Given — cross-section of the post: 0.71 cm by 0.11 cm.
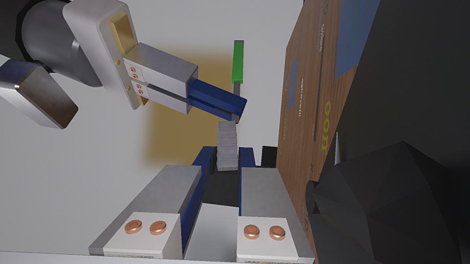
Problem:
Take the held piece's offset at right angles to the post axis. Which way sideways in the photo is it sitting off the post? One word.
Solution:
left
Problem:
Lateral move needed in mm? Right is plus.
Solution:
8 mm
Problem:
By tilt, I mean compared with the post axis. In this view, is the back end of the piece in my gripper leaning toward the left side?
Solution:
No
